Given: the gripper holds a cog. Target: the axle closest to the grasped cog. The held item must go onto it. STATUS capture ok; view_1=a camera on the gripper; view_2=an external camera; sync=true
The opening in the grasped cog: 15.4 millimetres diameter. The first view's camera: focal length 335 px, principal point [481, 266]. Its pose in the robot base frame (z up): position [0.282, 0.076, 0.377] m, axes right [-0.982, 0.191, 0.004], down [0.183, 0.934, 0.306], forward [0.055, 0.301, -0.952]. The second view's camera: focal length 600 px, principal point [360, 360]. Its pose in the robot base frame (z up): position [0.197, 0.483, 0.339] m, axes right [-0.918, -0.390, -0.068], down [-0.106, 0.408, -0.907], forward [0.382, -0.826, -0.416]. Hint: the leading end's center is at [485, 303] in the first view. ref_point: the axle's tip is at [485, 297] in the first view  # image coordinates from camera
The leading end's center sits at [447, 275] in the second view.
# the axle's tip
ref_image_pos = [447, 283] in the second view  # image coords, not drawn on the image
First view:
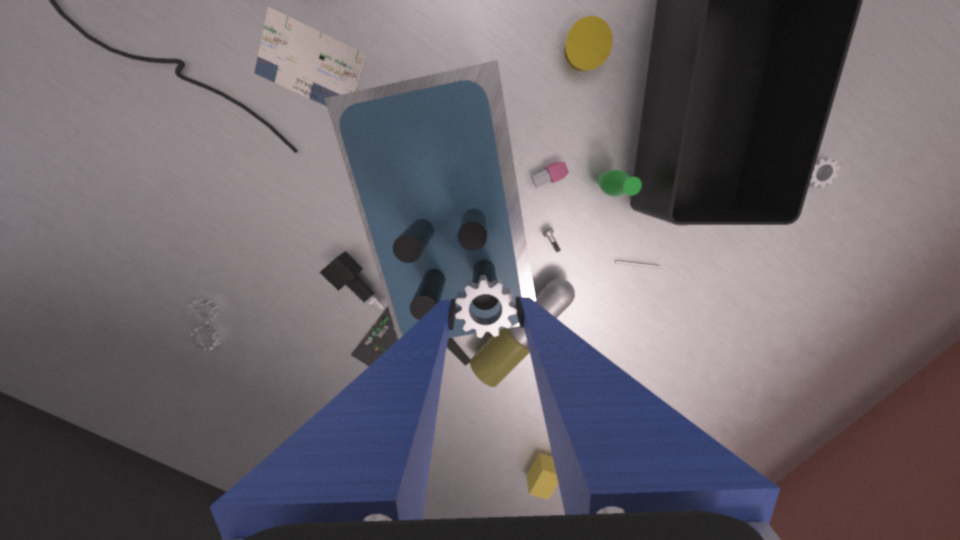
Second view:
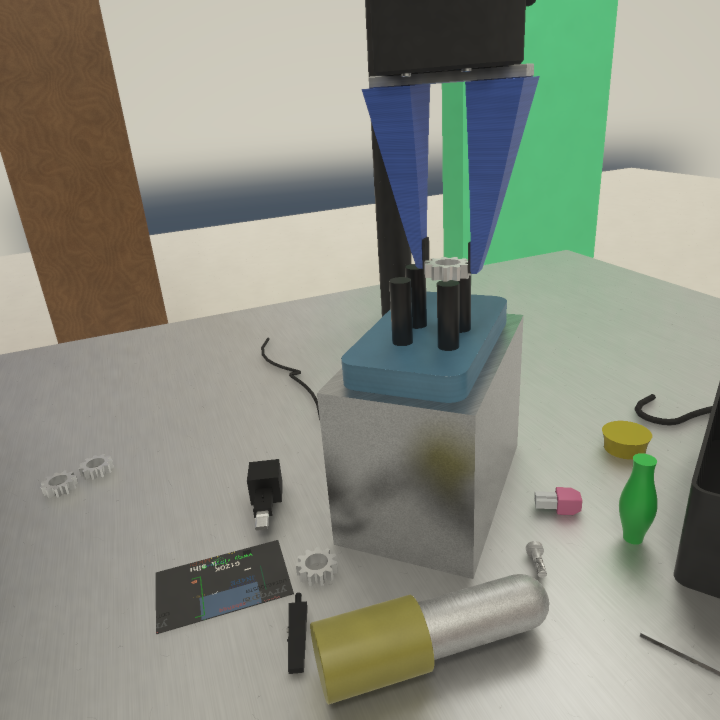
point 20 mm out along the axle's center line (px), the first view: [485, 315]
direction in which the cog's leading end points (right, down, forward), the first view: [-0.01, -0.27, 0.96]
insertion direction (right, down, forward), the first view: [0.00, -0.31, 0.95]
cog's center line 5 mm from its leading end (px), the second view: [447, 267]
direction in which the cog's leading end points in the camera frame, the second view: [0.04, 0.92, 0.39]
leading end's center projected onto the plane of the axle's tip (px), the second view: [447, 283]
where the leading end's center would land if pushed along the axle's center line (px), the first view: [485, 298]

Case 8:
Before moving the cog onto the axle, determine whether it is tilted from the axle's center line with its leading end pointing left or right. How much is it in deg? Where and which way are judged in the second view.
left, 1.3 deg

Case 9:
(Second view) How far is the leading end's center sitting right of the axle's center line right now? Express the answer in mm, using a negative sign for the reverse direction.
-0.3

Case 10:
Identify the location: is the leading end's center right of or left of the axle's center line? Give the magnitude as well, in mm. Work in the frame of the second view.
left, 0.3 mm
